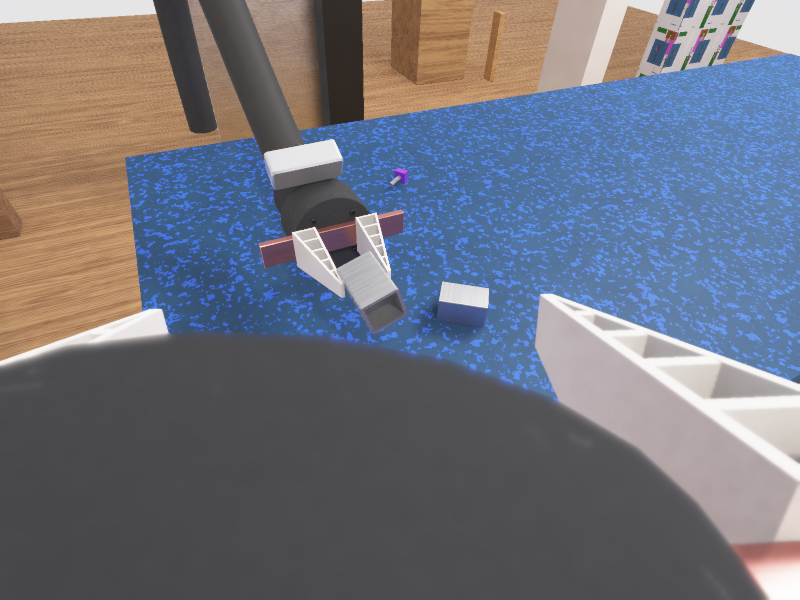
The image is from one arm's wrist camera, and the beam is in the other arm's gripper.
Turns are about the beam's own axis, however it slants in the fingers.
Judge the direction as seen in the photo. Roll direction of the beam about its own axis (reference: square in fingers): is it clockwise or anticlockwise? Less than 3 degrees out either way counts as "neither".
anticlockwise
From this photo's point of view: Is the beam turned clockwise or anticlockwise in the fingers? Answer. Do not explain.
anticlockwise
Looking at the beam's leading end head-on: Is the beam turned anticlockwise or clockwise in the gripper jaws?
anticlockwise
